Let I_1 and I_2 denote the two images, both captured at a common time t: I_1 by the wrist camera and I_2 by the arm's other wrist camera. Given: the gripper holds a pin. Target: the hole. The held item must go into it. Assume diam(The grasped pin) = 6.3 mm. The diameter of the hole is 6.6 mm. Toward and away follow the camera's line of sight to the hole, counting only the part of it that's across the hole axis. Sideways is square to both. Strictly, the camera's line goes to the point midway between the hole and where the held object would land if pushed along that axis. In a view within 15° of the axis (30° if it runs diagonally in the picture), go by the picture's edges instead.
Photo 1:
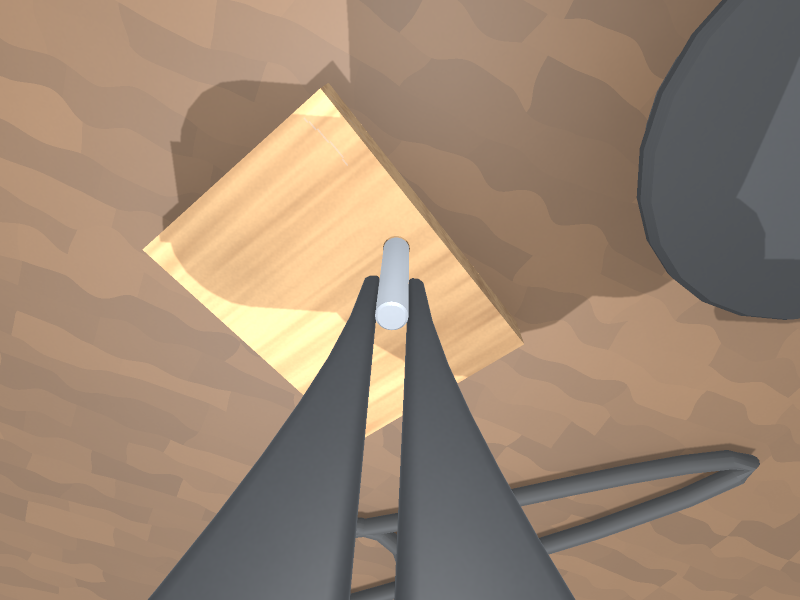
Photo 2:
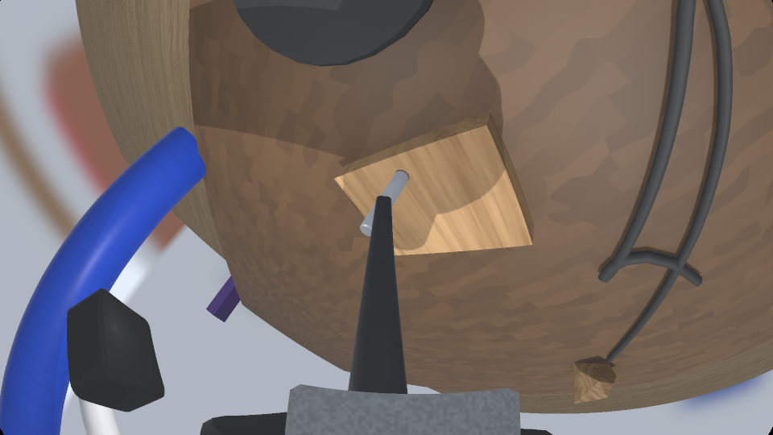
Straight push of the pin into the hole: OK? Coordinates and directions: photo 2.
Yes. It's lined up and straight, so guide it straight in.
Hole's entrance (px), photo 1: [396, 248]
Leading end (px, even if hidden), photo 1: [396, 248]
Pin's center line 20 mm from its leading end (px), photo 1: [393, 286]
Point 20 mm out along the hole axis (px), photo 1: [393, 285]
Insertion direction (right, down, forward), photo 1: [0.02, -0.48, 0.88]
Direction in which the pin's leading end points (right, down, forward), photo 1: [0.02, -0.48, 0.88]
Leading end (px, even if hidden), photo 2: [402, 176]
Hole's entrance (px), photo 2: [402, 176]
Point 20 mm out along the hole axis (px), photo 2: [382, 207]
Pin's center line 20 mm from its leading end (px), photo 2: [382, 207]
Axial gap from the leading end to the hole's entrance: 0.1 mm
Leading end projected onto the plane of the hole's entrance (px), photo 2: [402, 176]
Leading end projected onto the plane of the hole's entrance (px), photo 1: [396, 248]
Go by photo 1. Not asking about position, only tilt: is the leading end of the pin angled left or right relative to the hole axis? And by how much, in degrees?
0°
